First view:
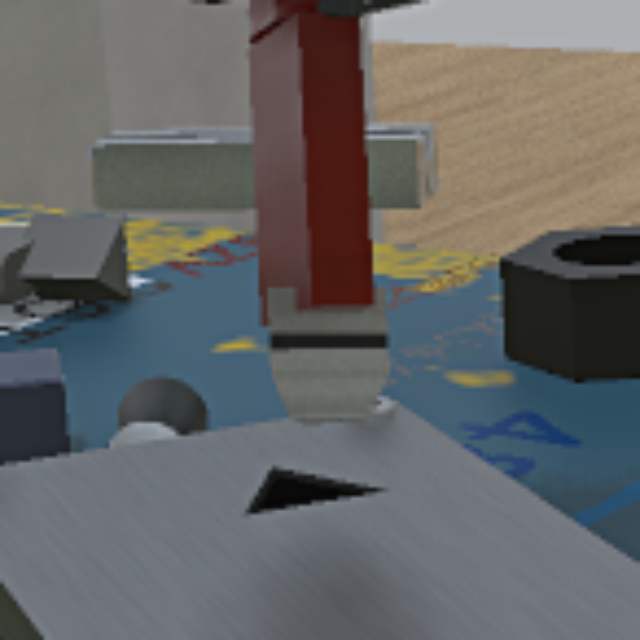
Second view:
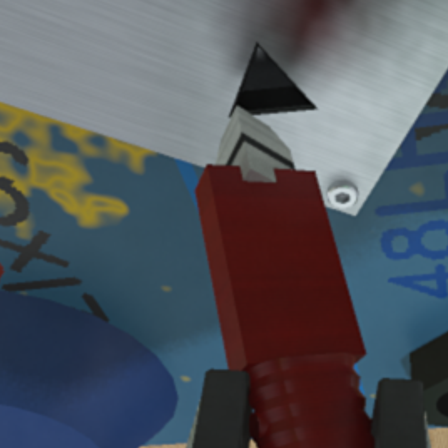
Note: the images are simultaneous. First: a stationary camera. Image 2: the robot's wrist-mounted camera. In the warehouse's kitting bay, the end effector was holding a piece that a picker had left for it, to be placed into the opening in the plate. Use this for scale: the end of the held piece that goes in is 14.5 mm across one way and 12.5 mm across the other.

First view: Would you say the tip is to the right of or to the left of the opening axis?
Right

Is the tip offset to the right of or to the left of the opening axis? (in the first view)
Right

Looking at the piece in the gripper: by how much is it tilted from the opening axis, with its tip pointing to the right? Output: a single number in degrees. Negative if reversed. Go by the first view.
-1

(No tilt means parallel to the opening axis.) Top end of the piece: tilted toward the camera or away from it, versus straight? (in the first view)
Away

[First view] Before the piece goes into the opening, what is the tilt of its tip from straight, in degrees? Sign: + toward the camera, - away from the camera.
+22°

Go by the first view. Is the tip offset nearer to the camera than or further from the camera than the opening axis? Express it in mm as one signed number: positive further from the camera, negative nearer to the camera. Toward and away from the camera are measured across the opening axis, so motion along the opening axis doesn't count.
-2.5
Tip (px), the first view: [321, 421]
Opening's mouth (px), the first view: [301, 490]
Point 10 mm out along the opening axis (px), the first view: [295, 411]
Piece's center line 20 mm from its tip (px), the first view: [313, 255]
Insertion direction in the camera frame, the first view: [0.11, 0.97, 0.23]
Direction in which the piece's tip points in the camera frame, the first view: [0.03, 0.99, -0.14]
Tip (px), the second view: [242, 123]
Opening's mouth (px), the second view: [267, 91]
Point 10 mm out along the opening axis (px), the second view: [263, 123]
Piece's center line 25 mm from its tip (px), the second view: [270, 241]
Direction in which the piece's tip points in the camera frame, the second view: [-0.24, -0.88, 0.42]
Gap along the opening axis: 9.4 mm
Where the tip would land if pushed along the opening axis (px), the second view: [247, 93]
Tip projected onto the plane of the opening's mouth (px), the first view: [327, 495]

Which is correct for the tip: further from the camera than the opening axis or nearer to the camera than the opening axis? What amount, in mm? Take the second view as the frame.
1.4 mm further

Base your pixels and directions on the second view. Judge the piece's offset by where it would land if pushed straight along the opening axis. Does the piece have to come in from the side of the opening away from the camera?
Yes
